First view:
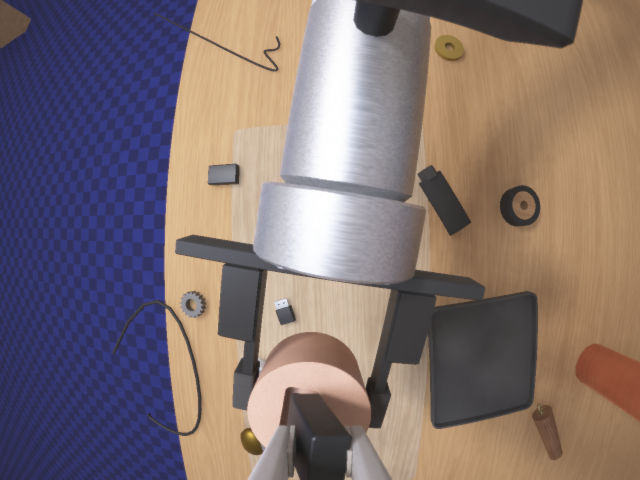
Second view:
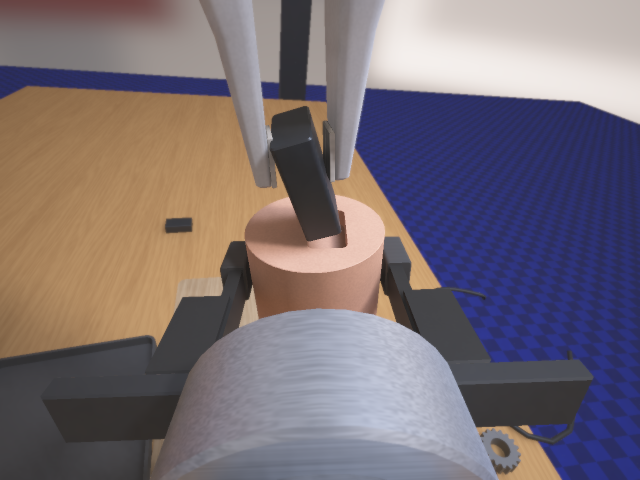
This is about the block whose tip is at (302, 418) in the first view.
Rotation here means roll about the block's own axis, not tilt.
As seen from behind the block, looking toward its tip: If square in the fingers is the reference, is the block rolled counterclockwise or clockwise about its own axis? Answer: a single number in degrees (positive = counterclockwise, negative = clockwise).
-6.7

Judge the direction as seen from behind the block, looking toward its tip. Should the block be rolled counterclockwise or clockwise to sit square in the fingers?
Counterclockwise

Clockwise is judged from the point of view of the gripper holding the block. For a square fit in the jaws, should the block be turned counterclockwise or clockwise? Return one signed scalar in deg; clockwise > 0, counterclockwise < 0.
-6.7

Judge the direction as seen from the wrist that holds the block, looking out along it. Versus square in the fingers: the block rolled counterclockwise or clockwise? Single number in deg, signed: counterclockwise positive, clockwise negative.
-6.7
